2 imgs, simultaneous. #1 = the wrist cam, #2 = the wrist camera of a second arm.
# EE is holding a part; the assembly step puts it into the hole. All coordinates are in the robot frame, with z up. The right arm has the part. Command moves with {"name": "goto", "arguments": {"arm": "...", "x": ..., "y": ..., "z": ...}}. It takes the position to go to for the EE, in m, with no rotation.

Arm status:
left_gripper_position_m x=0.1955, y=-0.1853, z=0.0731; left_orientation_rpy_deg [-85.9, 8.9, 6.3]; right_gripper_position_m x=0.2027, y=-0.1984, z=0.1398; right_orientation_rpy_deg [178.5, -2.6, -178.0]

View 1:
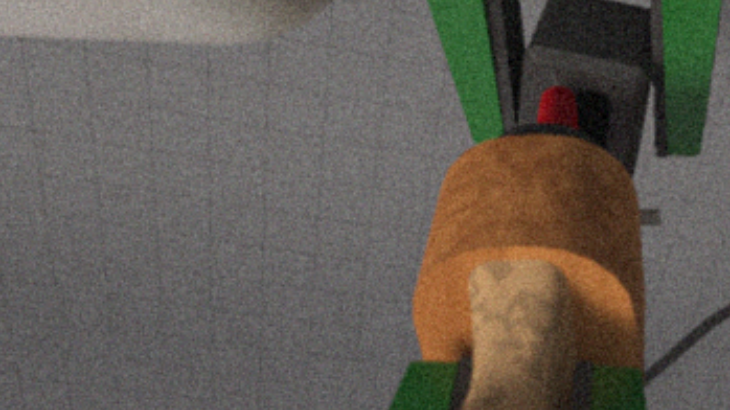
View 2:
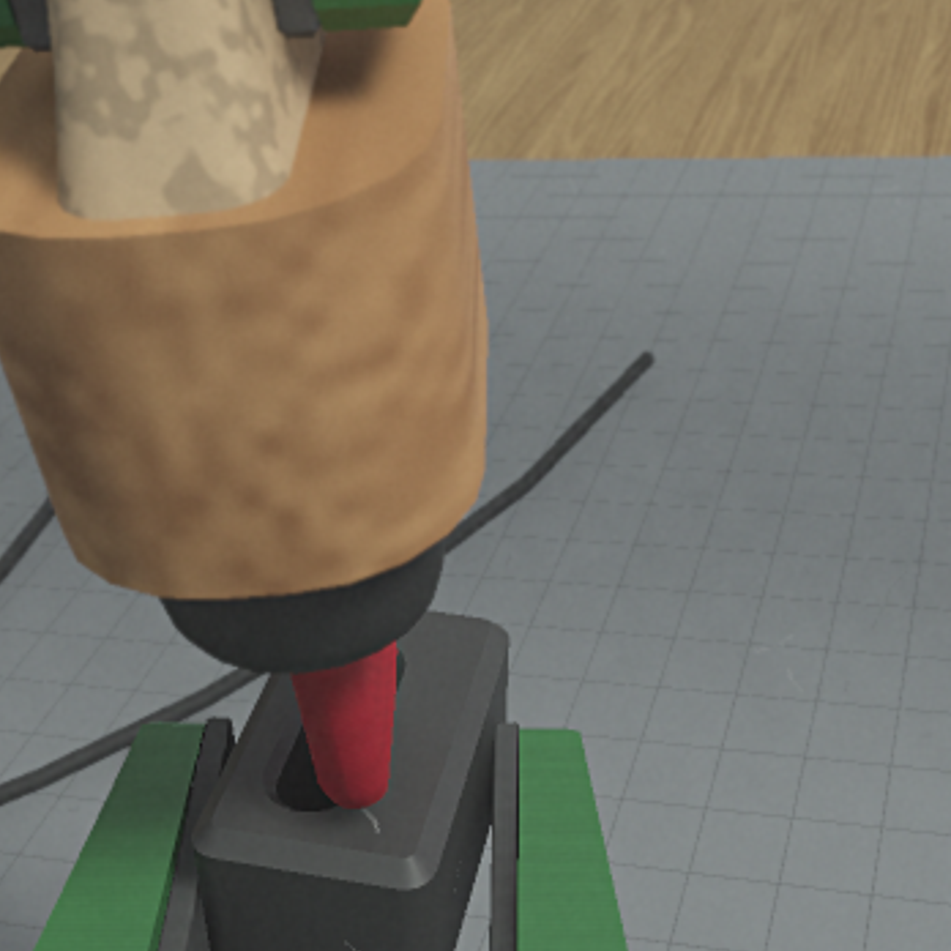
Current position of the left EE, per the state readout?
x=0.1955, y=-0.1853, z=0.0731
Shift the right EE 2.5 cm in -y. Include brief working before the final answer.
Now at x=0.2027, y=-0.1984, z=0.1398
Move by x=0.0000, y=-0.0250, z=0.0000
x: 0.2027 + 0.0000 = 0.2027
y: -0.1984 - 0.0250 = -0.2234
z: 0.1398 + 0.0000 = 0.1398
Answer: {"name": "goto", "arguments": {"arm": "right", "x": 0.2027, "y": -0.2234, "z": 0.1398}}
